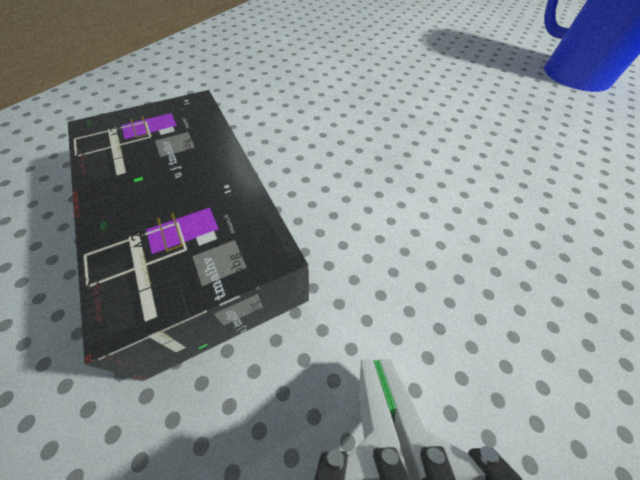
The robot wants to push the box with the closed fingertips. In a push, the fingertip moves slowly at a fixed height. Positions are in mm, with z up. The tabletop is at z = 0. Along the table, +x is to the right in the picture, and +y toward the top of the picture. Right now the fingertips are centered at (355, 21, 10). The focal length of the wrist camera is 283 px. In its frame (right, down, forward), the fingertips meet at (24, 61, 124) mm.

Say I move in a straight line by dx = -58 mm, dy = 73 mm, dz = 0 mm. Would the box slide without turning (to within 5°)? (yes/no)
no

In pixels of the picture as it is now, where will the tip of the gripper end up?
(261, 239)

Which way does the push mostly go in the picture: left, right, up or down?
up

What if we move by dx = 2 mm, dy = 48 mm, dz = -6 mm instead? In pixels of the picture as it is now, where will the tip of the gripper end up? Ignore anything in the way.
(367, 284)

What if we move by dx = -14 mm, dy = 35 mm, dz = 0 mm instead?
(340, 302)

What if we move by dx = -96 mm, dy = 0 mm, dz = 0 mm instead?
(152, 378)

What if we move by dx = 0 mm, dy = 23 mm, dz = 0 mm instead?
(369, 326)
